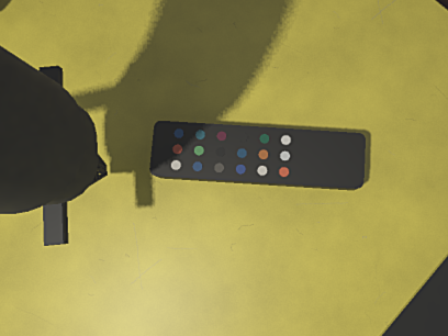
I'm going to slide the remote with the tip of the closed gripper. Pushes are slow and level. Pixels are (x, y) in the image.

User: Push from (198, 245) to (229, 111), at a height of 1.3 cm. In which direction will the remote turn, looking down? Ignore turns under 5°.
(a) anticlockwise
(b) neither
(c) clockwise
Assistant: c
